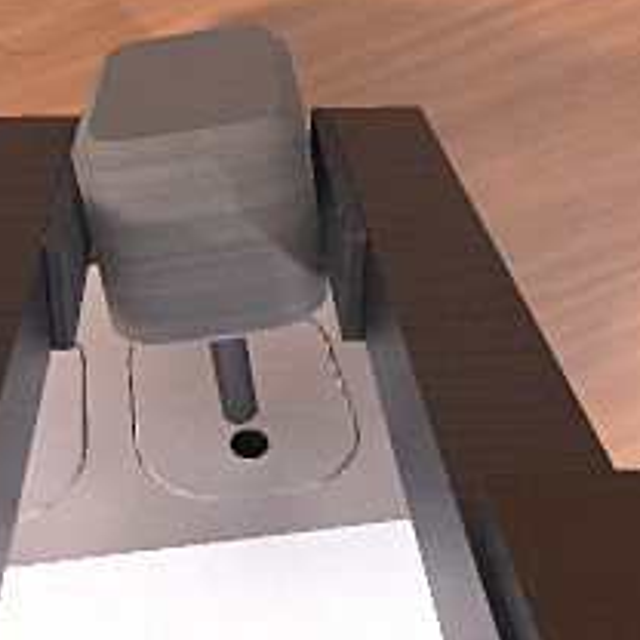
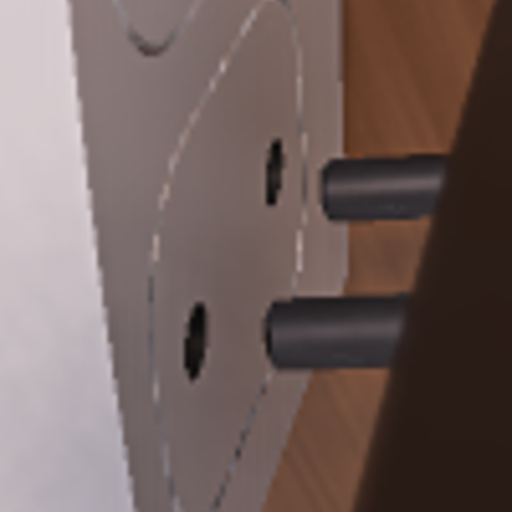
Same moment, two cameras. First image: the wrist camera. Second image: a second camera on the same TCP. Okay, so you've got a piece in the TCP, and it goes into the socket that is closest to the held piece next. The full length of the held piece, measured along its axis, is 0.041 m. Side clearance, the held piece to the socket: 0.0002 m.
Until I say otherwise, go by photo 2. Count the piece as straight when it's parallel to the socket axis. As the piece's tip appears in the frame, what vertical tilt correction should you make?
Tip tilted up
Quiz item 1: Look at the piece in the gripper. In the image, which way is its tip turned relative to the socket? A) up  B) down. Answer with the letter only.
B
